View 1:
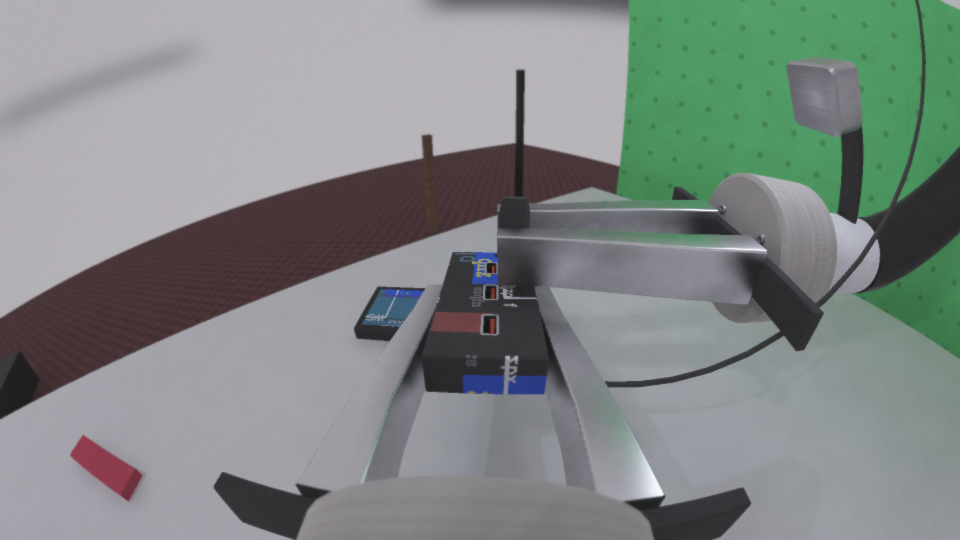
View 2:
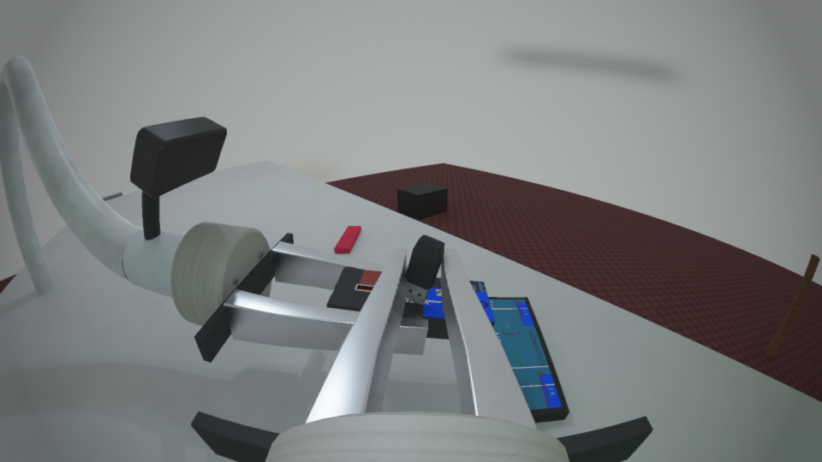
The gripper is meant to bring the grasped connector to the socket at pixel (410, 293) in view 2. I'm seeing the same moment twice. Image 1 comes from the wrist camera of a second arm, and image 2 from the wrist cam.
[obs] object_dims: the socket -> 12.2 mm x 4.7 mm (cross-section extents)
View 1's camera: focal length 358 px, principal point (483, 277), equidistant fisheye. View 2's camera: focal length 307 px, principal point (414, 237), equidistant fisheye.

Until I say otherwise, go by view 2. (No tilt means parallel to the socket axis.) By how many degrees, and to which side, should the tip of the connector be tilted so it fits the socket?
9° to the right
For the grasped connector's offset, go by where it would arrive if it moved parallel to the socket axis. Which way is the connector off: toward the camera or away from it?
Toward the camera, 8.5 mm.
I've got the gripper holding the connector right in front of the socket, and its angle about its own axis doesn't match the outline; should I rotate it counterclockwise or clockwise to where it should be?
Rotate it 19° counterclockwise.
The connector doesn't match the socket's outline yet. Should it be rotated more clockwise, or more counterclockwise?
It should be rotated more counterclockwise.
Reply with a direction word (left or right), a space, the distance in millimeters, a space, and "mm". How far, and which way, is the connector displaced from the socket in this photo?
right 2.2 mm
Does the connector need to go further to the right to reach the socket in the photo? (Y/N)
N
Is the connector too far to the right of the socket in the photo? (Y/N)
Y
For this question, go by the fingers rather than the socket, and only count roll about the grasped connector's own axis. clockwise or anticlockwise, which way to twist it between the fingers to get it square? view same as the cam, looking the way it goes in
anticlockwise
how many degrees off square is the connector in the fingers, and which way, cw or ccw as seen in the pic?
20° cw
